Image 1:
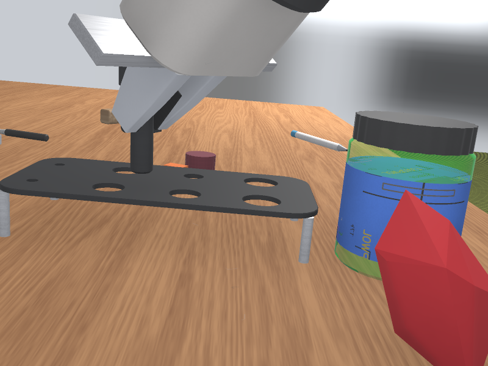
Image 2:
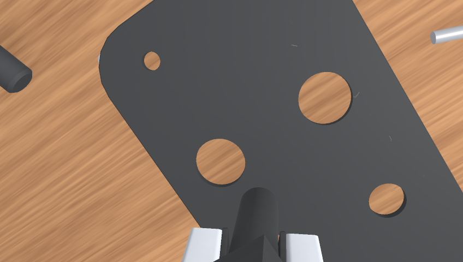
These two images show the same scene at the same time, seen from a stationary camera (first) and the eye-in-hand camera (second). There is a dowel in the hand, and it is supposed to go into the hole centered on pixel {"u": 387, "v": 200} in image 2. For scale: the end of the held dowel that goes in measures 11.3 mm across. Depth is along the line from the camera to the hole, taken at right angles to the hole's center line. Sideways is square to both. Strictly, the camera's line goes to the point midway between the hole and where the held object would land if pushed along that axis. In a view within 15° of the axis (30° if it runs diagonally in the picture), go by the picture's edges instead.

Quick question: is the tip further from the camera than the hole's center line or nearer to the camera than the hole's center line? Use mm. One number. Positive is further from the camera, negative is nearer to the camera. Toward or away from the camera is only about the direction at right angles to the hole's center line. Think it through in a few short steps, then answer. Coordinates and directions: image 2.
Image 2: tip at (259, 203), hole at (387, 200)
Image 1: tip at (141, 171), hole at (193, 176)
Let g be the gap along the axis, d the offset away from image 2's camera, and s the offset to the right in image 2
s ≈ -36.8 mm
In image 2 it looks -20.1 mm out along the axis: 0.47 g + 0.84 d + 0.26 s = -20.1
In image 1 it looks 0.6 mm out along the axis: 0.97 g - 0.06 d + 0.23 s = 0.6
Solving: g = 8.3 mm, d = -17.2 mm
Final answer: -17.2
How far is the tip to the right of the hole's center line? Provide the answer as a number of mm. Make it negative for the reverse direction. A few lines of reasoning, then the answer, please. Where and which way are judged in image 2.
Tip at (259, 203), hole at (387, 200)
Gap along the axis ≈ 8.0 mm
Pushed straight in, it lands at (259, 193)
Its miss has a component of 116.3 px to the left
Scale that way ≈ 3.17 px/mm
Offset = 116.3 / 3.17 = 36.7 mm
Final answer: -36.7
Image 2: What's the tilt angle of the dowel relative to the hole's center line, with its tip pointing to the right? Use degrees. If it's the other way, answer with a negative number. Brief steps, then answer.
Tip at (259, 203)
30 mm back along its center line: (253, 256)
If it were straight, that would be at (258, 256)
The difference has a component of 4.3 px to the left
At about 4.32 px/mm, that's 4.3 / 4.32 = 1.0 mm
Its tail end leans asin(1.0 / 30) = 2° that way, so its tip points to the right
Final answer: 2
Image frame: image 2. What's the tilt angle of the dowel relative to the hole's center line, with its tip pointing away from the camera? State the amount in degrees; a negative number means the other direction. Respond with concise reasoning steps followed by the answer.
If it were straight, the dowel would be seen about 23° from end-on
It's seen about 23° from end-on
Its tail end leans 23 - 23 = 0°
Final answer: 0
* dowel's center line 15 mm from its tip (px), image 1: (141, 142)
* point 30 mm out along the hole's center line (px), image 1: (197, 124)
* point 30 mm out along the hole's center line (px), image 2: (427, 250)
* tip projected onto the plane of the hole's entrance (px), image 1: (141, 187)
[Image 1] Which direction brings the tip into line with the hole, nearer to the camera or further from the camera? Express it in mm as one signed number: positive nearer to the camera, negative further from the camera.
-29.5
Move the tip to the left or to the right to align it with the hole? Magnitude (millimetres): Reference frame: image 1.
27.8 mm right
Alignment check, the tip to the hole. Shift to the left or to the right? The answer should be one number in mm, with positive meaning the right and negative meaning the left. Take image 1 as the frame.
27.8
